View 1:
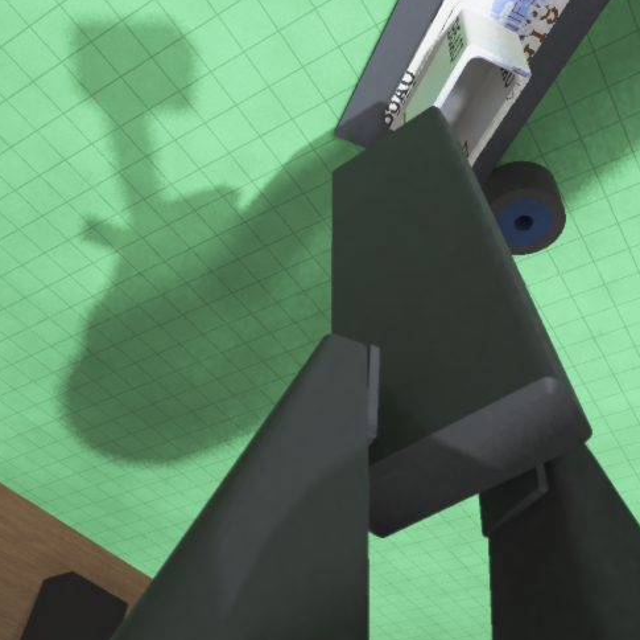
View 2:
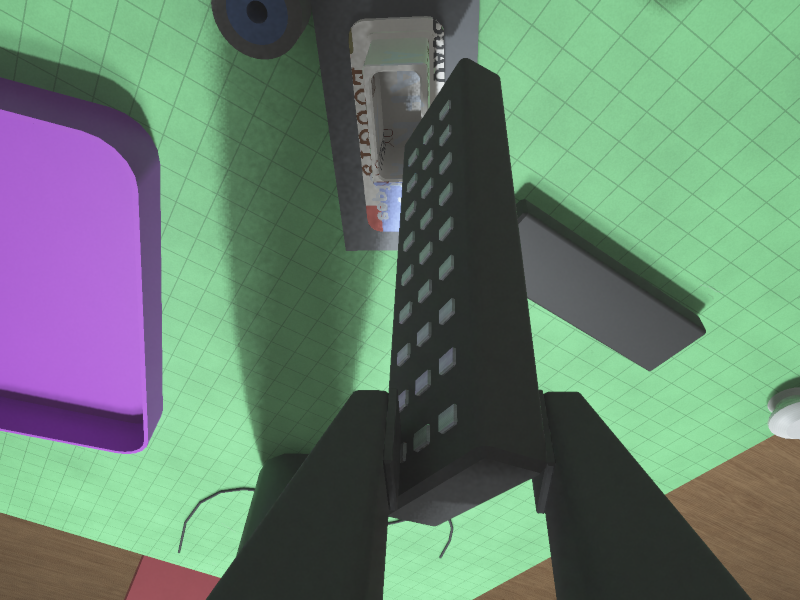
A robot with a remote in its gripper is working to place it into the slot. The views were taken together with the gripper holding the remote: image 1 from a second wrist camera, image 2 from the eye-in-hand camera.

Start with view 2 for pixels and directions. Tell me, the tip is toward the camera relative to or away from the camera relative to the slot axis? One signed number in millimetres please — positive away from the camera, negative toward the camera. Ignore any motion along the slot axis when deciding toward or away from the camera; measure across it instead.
-13
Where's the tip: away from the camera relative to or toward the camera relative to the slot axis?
Toward
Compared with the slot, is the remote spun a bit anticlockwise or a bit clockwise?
clockwise
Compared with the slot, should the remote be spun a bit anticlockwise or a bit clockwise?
anticlockwise
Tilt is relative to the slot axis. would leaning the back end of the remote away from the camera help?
no
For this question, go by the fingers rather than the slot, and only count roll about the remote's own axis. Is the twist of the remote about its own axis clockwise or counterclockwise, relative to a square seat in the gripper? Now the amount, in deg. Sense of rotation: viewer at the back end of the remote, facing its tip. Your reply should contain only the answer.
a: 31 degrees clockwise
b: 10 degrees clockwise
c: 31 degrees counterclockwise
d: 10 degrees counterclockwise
a
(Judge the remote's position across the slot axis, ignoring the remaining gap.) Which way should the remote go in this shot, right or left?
It should go left.
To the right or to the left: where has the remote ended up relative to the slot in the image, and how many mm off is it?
To the right, 17 mm
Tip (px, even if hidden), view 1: (393,156)
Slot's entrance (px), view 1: (463,121)
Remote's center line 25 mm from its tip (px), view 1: (401,190)
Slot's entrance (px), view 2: (398,129)
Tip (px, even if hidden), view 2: (449,112)
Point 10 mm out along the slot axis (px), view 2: (396,141)
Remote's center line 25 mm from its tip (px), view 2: (450,162)
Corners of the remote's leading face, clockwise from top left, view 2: (464,59), (496,76), (437,158), (408,145)
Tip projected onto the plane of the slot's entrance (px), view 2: (449,94)
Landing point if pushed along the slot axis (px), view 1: (394,129)
